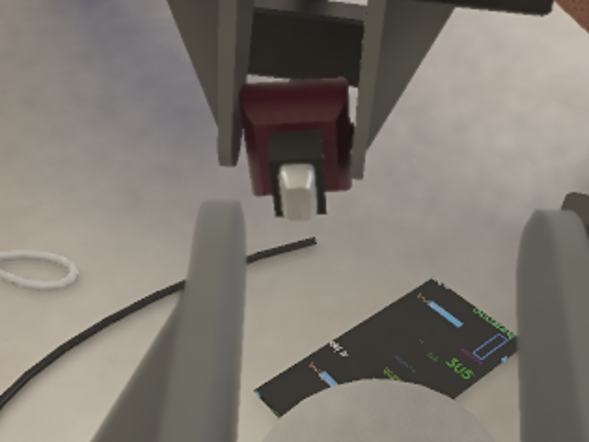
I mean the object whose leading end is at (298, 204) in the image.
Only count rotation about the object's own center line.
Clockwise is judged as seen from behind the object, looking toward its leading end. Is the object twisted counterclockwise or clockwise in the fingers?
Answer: Clockwise
